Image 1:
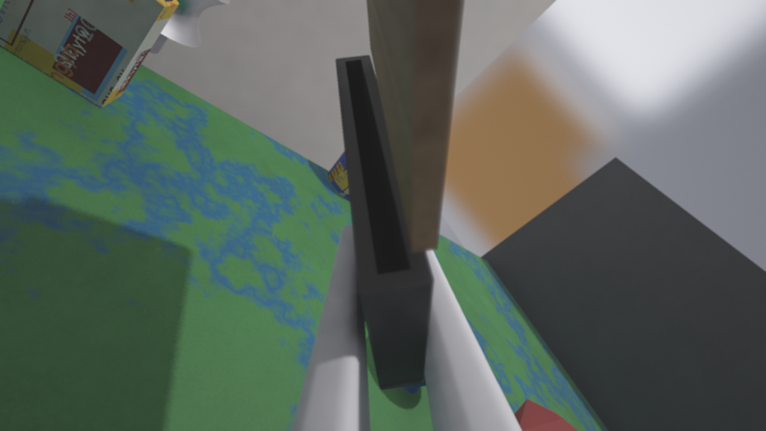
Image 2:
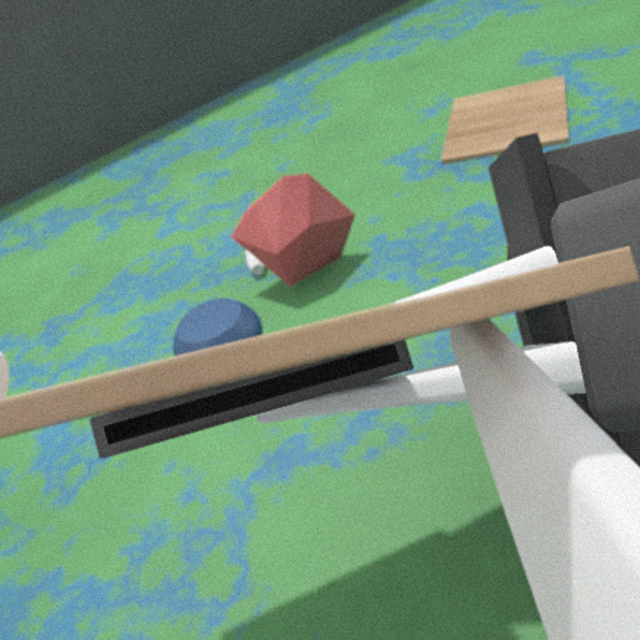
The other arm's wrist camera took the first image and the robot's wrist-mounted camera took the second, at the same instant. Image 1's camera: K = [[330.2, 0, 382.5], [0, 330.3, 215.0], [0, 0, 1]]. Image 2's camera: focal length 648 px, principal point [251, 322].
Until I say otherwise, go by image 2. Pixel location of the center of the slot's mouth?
[253, 393]
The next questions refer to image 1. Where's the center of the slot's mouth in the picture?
[366, 128]
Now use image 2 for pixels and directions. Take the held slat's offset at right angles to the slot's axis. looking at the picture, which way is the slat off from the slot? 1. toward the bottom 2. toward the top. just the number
2
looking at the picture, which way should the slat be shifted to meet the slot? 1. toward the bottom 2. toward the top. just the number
1
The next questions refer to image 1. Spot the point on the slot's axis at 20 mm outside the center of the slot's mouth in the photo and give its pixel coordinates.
[353, 9]
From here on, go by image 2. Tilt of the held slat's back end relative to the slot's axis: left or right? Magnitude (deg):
0°
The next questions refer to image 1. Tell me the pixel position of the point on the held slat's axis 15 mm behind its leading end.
[388, 23]
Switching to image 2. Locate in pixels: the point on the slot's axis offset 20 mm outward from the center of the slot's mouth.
[256, 395]
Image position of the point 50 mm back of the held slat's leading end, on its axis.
[256, 364]
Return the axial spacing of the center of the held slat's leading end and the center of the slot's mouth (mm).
3 mm
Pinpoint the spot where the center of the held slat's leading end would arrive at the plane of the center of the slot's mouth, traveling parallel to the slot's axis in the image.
[247, 370]
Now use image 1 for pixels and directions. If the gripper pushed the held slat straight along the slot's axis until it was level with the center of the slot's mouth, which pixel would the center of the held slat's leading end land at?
[392, 125]
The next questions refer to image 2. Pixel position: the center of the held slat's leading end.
[248, 370]
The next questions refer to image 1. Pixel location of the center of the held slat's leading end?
[391, 113]
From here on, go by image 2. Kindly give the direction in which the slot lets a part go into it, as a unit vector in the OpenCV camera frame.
[-0.03, 0.09, 1.00]
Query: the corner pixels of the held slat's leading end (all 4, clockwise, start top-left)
[97, 400], [391, 328], [395, 341], [100, 414]
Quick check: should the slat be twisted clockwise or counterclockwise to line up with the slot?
counterclockwise
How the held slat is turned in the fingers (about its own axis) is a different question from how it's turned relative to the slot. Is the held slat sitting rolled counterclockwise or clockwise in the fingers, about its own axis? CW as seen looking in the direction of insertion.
counterclockwise
